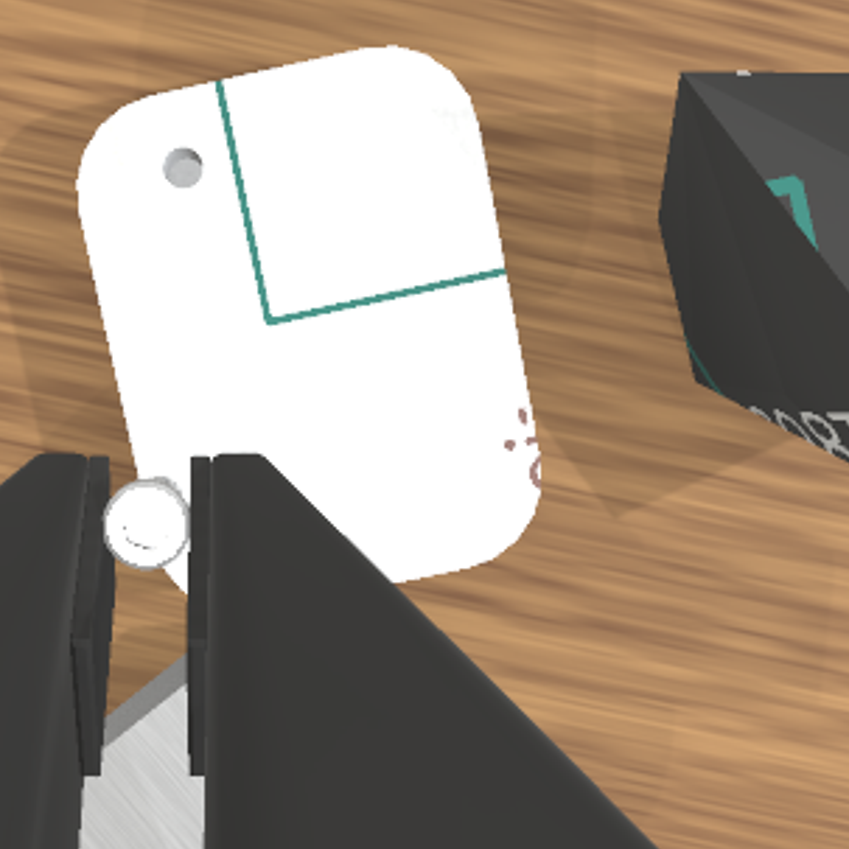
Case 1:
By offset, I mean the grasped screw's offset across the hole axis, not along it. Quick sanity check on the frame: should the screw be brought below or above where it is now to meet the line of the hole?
Above
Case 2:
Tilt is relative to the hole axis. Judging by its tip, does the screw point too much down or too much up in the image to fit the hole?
down
